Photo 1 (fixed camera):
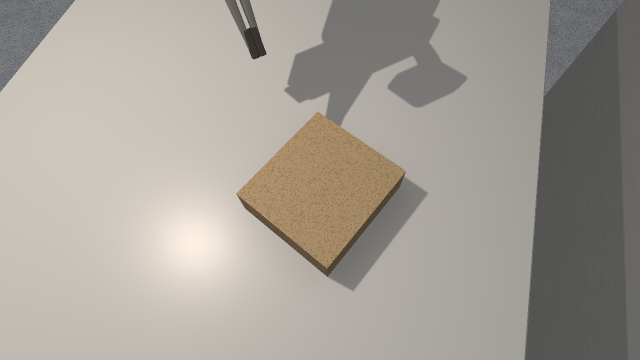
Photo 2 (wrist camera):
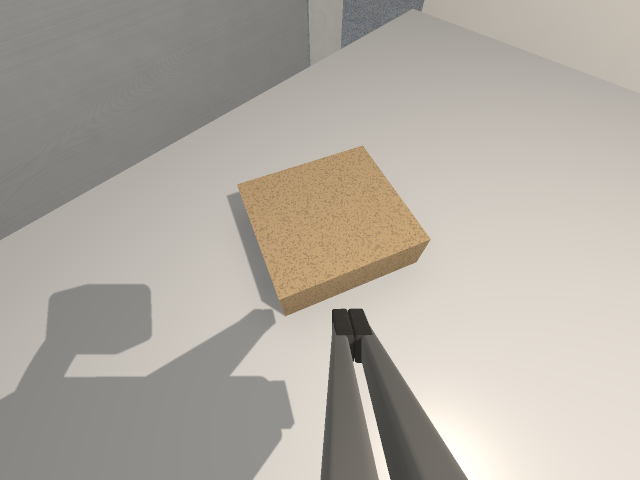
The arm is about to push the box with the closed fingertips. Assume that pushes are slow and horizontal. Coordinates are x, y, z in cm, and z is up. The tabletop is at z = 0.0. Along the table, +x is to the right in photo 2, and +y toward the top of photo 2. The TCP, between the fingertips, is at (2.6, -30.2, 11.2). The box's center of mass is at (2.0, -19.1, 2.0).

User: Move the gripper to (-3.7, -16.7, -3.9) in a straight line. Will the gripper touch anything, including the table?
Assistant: Yes.
